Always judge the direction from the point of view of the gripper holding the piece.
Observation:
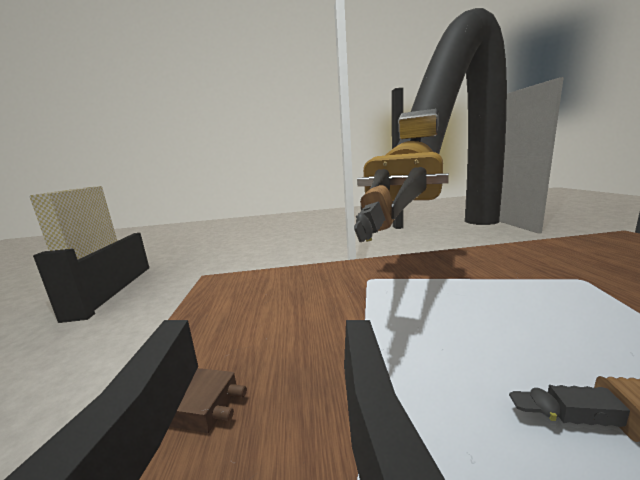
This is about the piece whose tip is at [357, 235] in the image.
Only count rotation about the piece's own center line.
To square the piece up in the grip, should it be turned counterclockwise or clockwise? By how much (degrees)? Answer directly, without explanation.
17.7 deg counterclockwise
